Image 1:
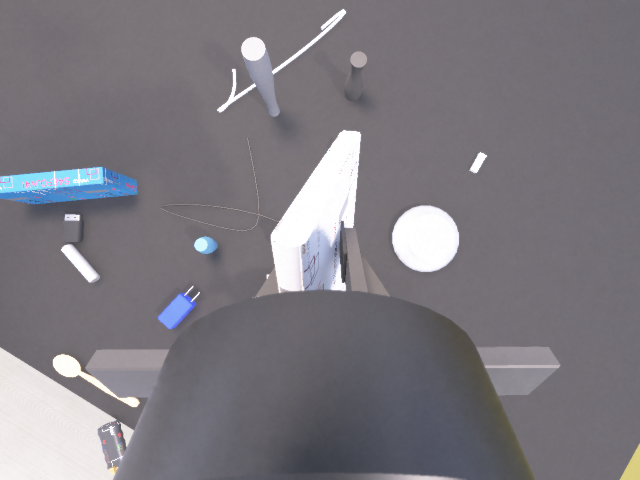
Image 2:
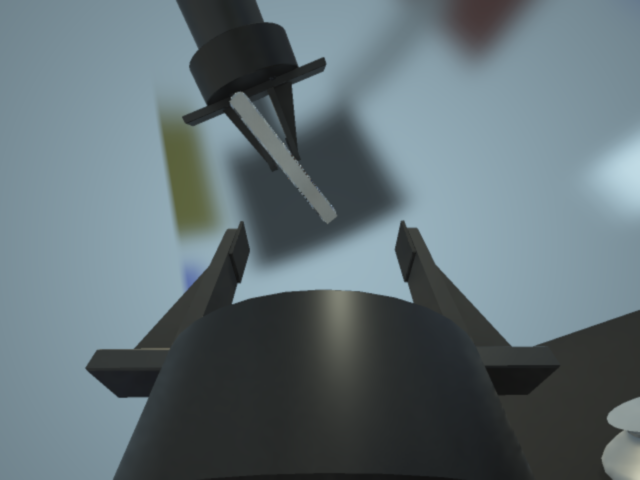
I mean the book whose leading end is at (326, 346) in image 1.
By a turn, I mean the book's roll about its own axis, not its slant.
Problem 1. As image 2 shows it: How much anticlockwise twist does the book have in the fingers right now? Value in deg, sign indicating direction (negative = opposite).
16
